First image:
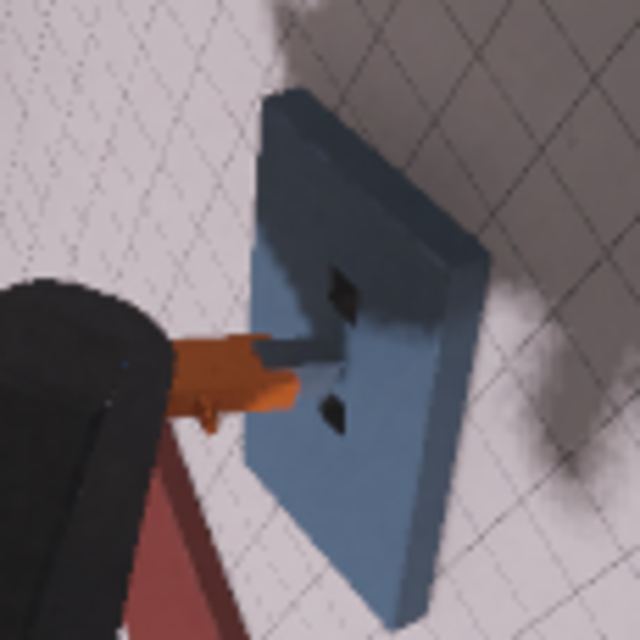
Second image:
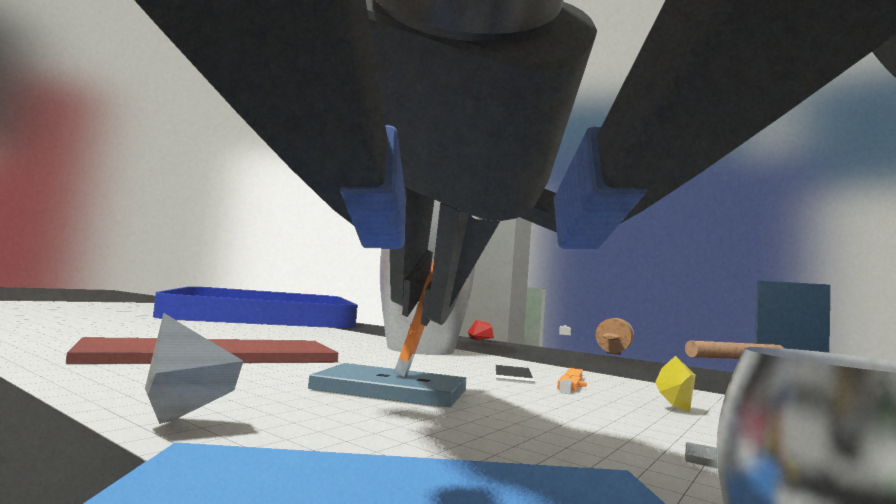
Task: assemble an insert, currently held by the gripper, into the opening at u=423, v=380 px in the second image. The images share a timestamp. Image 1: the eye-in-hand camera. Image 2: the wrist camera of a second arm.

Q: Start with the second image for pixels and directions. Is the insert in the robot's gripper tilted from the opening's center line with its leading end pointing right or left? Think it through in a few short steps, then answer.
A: Leading end at [400, 374]
20 mm back along its center line: [419, 321]
If it were straight, that would be at [404, 319]
The difference has a component of 14.4 px right
At about 2.74 px/mm, that's 14.4 / 2.74 = 5.3 mm
Its tail end leans asin(5.3 / 20) = 15° that way, so its leading end points left
Answer: Left

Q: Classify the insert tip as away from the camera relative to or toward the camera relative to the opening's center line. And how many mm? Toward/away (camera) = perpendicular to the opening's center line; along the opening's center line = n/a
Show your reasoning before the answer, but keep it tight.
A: The second image: leading end at [400, 374], opening at [423, 380]
The first image: leading end at [328, 366], opening at [343, 296]
Let g be the gap along the axis, d the offset away from the second image's camera, and s the offset to the right in the second image
s ≈ -8.5 mm
In the second image it looks 1.3 mm out along the axis: 0.98 g + 0.19 d = 1.3
In the first image it looks 5.9 mm across the axis (down is positive): -0.53 d - 0.85 s = 5.9
Solving: g = 0.8 mm, d = 2.5 mm
Answer: Away, 2.5 mm

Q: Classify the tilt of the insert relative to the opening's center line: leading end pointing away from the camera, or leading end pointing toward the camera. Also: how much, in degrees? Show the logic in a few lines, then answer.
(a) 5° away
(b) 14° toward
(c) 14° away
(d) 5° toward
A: If it were straight, the insert would be seen about 80° from end-on
It's seen about 85° from end-on
Its tail end leans 85 - 80 = 5° away from the camera, so its leading end points toward the camera
Answer: d
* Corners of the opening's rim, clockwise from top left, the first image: [332, 265], [359, 291], [355, 327], [328, 301]
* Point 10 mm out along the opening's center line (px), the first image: [254, 331]
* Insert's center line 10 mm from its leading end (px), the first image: [237, 373]
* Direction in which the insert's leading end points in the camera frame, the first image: [0.80, -0.09, 0.59]
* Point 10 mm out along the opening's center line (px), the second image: [425, 351]
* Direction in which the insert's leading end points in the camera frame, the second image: [-0.33, 0.93, -0.17]
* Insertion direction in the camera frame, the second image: [-0.08, 0.99, -0.08]
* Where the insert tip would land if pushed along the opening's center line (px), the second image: [400, 377]
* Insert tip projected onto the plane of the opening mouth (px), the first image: [335, 363]

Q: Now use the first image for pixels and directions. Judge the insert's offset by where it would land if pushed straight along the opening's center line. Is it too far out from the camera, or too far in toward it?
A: Too far out from the camera, 6.7 mm.
